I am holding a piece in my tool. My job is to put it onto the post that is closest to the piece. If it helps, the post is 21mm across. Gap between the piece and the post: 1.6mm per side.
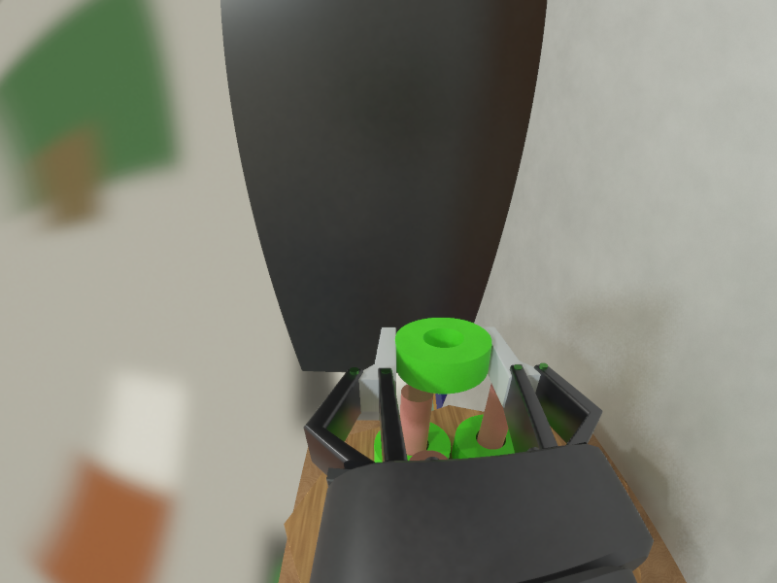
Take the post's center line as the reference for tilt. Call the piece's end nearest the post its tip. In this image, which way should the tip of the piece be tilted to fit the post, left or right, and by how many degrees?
Left, 2.9 degrees
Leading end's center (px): [442, 365]
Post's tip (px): [417, 391]
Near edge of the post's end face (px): [415, 402]
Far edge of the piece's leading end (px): [442, 343]
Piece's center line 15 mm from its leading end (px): [443, 344]
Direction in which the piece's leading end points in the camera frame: [0.03, 0.94, 0.33]
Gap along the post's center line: 21 mm
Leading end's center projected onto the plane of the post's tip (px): [438, 392]
